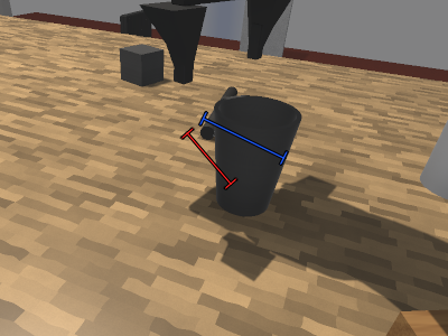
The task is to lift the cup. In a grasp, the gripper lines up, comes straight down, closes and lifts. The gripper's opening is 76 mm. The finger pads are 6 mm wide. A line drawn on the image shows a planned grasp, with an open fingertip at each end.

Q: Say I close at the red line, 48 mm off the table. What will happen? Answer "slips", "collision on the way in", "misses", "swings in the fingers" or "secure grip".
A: slips
